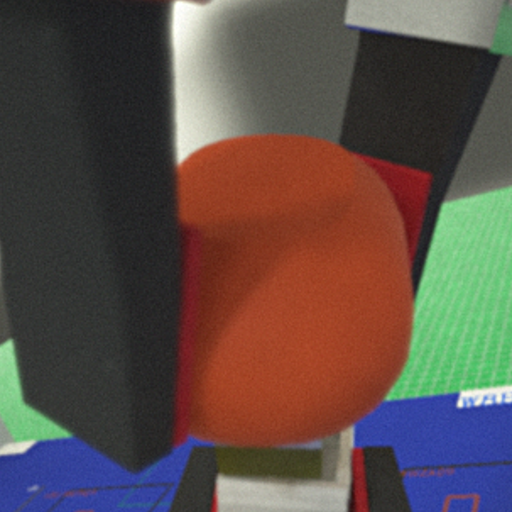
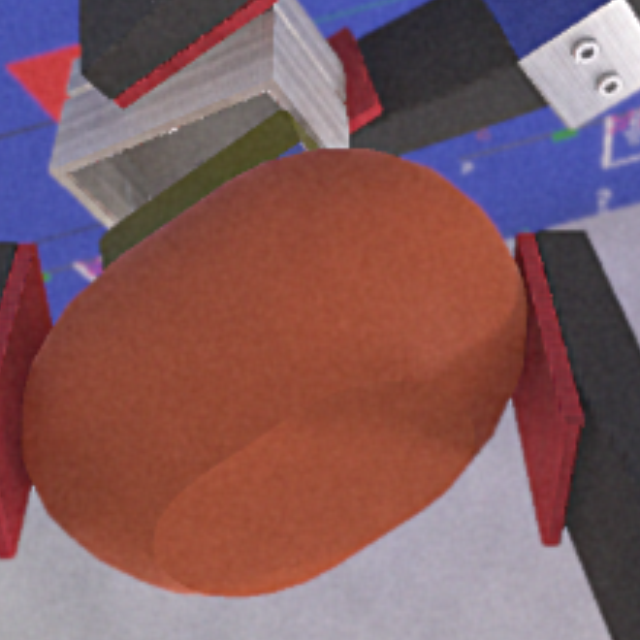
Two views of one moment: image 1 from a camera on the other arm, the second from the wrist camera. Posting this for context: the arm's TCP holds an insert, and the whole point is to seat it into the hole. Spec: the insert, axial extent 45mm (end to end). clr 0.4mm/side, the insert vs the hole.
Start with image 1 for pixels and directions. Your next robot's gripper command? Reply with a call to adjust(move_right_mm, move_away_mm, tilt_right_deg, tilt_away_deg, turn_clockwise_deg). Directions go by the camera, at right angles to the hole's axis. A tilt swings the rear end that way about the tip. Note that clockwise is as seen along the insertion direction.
adjust(2.9, 2.2, 3, 16, 3)
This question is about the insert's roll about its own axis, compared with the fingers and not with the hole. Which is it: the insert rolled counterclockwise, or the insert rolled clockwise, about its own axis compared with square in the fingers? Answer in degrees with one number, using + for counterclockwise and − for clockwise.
32
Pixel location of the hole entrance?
(295, 431)
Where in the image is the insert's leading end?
(279, 415)
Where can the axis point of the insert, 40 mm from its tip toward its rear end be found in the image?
(265, 212)
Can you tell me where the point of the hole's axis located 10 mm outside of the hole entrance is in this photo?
(295, 382)
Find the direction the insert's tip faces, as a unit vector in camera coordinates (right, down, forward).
[0.02, 0.78, 0.62]
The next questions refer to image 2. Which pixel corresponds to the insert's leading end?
(225, 204)
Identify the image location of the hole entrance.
(200, 175)
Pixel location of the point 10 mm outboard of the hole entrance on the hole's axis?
(196, 233)
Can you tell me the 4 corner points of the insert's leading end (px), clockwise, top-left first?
(103, 232), (280, 108), (343, 177), (175, 293)
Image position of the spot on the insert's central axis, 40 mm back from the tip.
(305, 454)
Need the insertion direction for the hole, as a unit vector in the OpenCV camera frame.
[-0.02, -0.66, 0.75]
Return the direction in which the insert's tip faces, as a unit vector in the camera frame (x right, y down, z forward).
[-0.27, -0.54, 0.80]
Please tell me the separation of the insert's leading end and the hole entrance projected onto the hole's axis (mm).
4 mm
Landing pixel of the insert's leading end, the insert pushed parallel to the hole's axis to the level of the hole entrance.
(227, 180)
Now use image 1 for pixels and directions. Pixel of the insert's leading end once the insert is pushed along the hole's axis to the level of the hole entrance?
(279, 437)
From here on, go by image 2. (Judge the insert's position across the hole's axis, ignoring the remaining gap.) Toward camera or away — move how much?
1 mm toward the camera.
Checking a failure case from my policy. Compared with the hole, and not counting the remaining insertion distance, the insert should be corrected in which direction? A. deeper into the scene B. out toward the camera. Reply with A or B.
B
